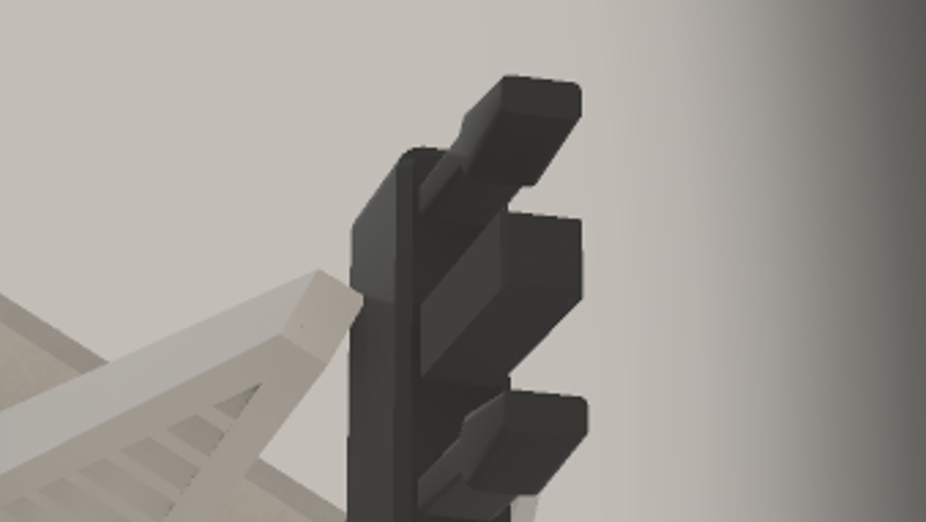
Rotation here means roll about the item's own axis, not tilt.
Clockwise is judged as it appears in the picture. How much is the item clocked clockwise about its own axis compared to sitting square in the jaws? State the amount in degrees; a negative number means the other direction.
-28
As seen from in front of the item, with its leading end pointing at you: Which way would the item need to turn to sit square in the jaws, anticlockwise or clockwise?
clockwise
